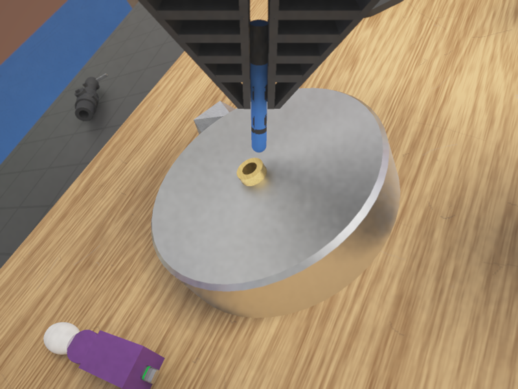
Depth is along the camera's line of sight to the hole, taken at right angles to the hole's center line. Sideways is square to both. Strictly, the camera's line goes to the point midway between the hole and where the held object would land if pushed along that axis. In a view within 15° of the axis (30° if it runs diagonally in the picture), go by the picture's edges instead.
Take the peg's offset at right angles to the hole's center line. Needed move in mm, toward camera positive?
4.8 mm
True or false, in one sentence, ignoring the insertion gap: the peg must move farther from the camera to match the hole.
False, it must not move farther from the camera.
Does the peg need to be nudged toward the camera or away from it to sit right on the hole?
Toward it
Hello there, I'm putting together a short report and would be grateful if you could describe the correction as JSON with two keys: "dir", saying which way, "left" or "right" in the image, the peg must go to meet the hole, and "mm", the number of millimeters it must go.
{"dir": "left", "mm": 5.9}
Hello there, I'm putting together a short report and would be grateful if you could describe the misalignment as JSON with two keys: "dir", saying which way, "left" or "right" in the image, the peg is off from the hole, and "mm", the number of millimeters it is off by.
{"dir": "right", "mm": 5.9}
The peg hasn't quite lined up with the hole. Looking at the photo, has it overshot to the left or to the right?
It has overshot to the right.
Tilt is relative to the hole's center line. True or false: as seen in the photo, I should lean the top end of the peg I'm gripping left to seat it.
True
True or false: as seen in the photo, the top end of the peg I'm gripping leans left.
False
